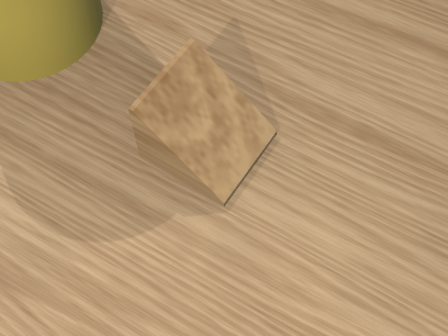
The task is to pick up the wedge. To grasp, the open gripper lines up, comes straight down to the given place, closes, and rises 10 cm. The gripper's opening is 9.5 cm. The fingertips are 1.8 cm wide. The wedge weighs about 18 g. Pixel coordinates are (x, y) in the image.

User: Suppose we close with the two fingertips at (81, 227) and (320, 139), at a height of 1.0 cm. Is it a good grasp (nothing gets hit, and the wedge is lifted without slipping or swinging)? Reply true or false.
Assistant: false
